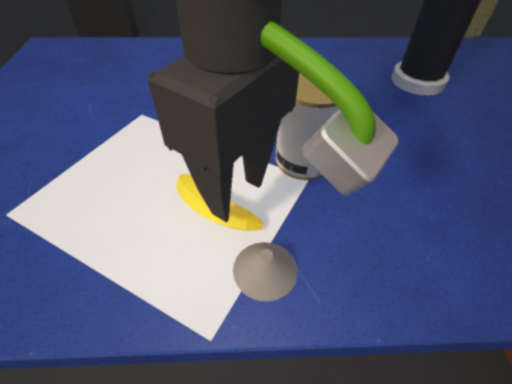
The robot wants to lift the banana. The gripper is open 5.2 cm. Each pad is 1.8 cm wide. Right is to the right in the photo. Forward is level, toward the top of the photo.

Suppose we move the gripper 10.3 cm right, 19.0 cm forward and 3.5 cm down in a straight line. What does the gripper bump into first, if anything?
The can
